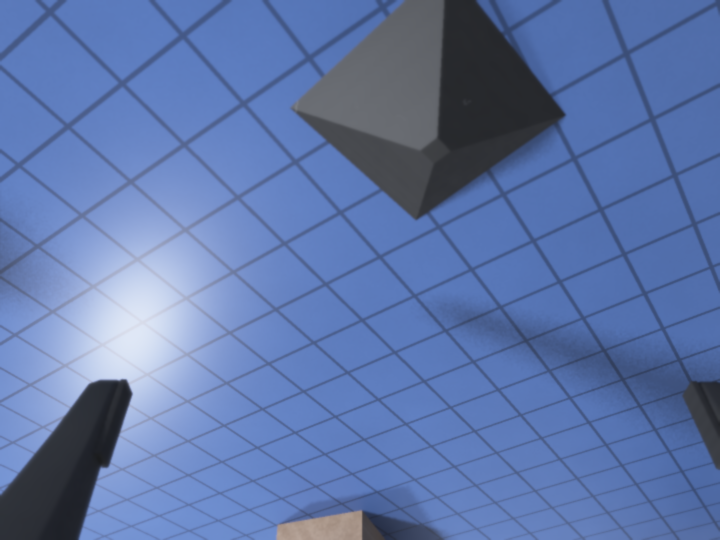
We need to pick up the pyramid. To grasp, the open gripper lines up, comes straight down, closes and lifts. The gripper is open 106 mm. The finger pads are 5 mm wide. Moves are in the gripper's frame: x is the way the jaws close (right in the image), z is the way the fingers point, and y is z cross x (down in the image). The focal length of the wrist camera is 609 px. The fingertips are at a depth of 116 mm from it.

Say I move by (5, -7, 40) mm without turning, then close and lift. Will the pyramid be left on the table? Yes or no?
Yes
